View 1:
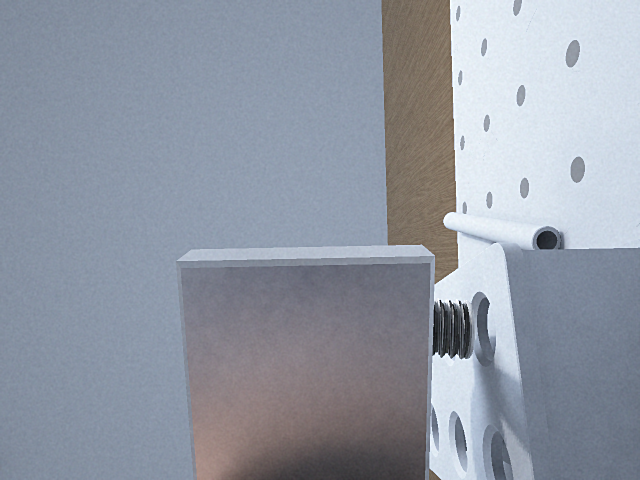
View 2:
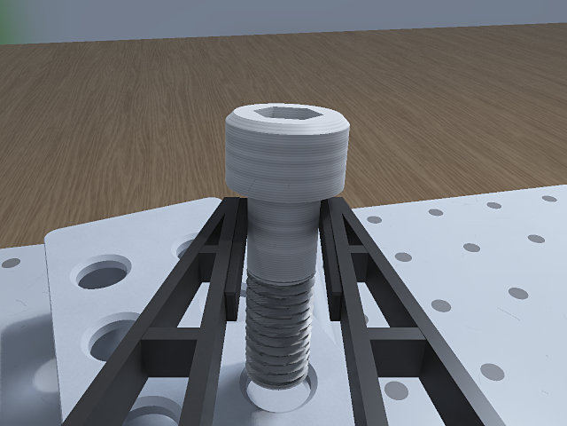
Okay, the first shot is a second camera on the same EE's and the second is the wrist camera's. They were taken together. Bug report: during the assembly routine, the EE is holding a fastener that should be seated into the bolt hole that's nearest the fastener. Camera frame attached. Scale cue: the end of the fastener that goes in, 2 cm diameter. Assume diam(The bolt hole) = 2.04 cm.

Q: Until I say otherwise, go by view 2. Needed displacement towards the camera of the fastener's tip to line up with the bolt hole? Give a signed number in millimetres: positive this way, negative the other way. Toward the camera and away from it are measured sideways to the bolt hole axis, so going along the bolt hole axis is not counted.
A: 1
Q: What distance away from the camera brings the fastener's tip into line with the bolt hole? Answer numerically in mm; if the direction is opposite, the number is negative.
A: -1
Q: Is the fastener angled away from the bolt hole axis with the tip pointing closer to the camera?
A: yes
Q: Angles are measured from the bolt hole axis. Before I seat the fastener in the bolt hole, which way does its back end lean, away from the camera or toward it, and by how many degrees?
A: Away from the camera, by 7 degrees.
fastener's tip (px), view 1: x=469, y=329
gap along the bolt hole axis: 4 mm
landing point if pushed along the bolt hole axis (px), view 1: x=480, y=329
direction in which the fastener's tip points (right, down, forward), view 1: [0.99, 0.04, -0.12]
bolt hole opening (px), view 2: x=278, y=380
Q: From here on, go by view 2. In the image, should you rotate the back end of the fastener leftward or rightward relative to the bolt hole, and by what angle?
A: Leftward, 2°
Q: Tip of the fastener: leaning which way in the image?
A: Left
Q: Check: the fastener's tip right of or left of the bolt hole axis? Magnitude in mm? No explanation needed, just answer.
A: left, 1 mm
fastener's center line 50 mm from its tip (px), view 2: x=283, y=220
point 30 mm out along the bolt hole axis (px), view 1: x=390, y=330
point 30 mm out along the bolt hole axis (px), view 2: x=278, y=305
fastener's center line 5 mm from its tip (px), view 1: x=453, y=328
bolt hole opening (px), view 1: x=481, y=328
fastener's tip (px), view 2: x=276, y=369
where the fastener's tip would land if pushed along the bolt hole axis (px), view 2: x=276, y=378
